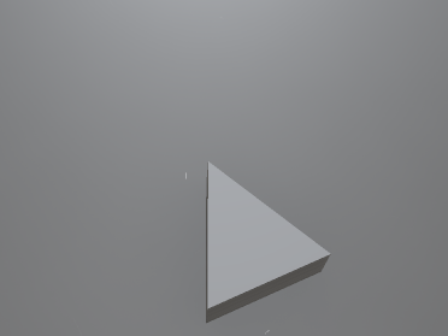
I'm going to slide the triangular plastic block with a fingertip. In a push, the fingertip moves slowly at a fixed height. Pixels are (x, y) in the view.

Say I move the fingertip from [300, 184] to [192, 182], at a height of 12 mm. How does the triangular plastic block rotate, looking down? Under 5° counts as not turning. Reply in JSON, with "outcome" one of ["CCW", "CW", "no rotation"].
{"outcome": "CCW"}

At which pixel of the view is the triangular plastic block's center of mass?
[246, 248]

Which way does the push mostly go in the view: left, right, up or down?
left
